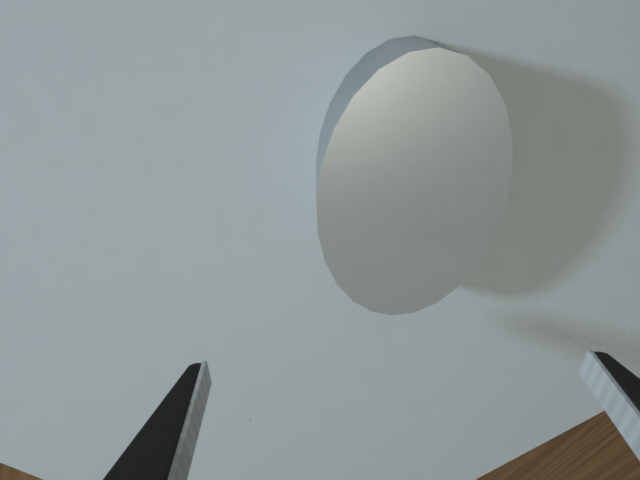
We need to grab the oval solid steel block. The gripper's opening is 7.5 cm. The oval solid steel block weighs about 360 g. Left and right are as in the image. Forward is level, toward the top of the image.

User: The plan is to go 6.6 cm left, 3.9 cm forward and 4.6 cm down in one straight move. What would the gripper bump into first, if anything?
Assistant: The oval solid steel block
